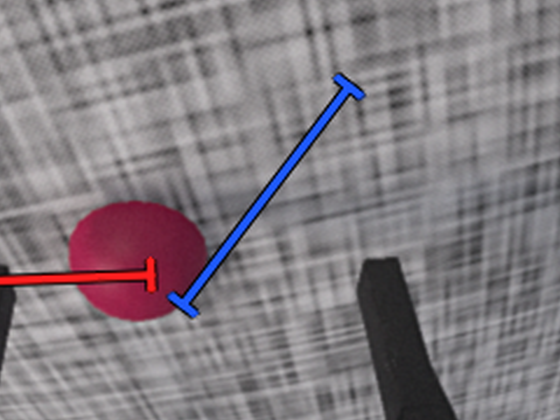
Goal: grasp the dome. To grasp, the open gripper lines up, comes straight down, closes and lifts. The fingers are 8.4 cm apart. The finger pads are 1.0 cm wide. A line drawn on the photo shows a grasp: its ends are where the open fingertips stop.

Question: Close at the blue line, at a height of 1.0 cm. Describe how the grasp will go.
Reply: A finger hits the dome on the way in.
